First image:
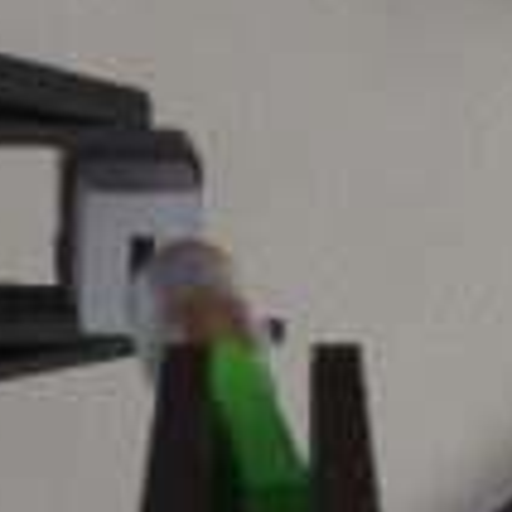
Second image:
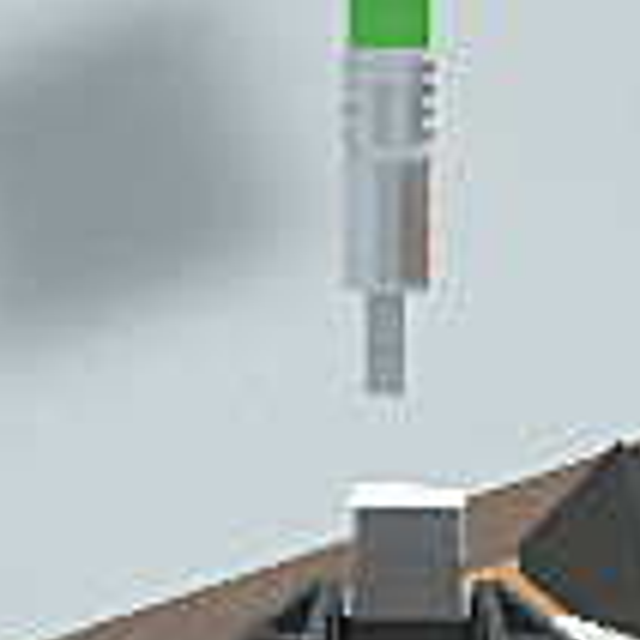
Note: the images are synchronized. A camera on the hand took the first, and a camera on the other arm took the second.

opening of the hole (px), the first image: (142, 264)
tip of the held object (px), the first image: (173, 265)
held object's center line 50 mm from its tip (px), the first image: (240, 447)
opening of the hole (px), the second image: (408, 495)
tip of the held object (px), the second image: (384, 394)
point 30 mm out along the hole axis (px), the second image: (412, 257)
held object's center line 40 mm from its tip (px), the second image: (387, 75)
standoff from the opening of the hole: 13 mm
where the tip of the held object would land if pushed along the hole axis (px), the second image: (383, 492)
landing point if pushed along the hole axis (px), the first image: (161, 231)

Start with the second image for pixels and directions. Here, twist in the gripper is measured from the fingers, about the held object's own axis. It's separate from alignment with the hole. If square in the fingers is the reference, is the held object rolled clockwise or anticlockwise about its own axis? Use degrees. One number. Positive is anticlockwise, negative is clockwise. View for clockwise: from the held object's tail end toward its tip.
0.4

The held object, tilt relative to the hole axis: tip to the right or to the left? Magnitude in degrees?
0.0°

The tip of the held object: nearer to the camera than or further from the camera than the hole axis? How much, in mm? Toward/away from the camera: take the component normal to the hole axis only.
further, 2 mm

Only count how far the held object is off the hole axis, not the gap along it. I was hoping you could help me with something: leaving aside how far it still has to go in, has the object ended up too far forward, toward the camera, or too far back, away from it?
back

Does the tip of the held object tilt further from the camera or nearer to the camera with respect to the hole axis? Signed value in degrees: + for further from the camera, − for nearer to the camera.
0.0

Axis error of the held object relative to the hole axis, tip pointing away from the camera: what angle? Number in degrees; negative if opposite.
0.0

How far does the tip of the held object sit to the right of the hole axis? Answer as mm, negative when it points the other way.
-3
